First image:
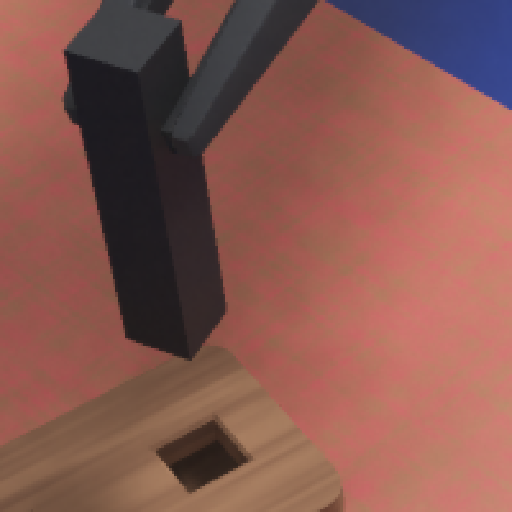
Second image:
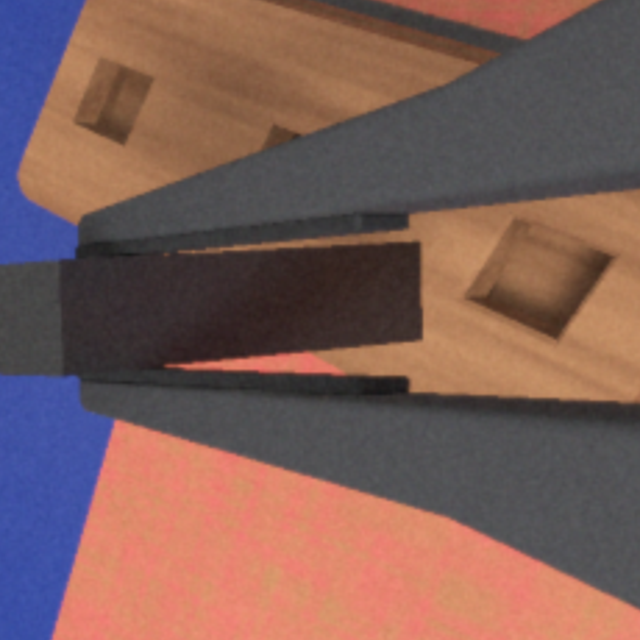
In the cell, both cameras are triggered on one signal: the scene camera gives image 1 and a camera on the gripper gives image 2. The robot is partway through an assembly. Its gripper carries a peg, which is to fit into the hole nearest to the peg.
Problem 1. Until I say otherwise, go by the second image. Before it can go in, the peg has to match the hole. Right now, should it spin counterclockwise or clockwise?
clockwise
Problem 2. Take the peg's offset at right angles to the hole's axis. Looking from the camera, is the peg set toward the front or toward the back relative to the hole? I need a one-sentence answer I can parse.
It is set toward the back.
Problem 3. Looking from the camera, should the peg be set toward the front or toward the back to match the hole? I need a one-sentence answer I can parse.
It should be set toward the front.
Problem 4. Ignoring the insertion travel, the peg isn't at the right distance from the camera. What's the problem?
It's too far from the camera.
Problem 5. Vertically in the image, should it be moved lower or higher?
Higher
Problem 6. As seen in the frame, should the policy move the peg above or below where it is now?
Above
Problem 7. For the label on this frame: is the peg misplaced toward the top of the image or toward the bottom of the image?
Bottom
